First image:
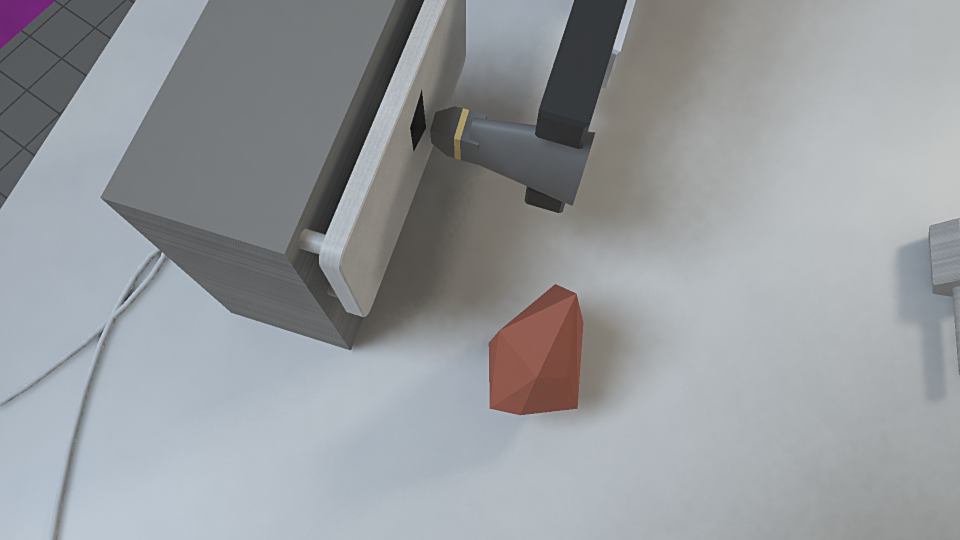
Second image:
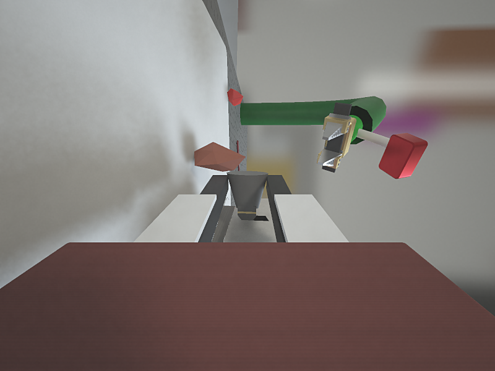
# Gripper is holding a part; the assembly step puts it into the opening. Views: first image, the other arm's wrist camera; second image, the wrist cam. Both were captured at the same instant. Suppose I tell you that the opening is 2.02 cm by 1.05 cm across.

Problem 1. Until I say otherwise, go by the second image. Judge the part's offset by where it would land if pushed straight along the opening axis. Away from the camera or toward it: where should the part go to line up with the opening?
Away from it
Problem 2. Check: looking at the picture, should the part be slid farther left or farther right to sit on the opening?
Farther right
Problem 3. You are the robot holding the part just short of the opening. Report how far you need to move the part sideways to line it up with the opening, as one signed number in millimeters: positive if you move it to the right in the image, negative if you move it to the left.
+11.3 mm
